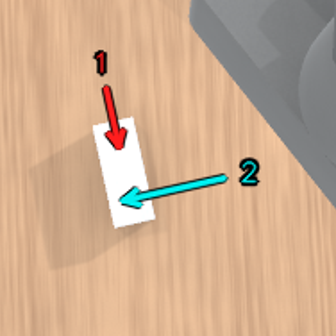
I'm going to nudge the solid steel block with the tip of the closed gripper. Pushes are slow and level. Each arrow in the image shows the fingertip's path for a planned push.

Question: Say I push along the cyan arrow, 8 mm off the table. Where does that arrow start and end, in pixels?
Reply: From [224, 178] to [123, 200]

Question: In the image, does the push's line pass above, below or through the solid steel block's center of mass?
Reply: Below it

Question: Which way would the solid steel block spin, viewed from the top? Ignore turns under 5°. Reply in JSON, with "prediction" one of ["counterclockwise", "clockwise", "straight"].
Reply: {"prediction": "clockwise"}
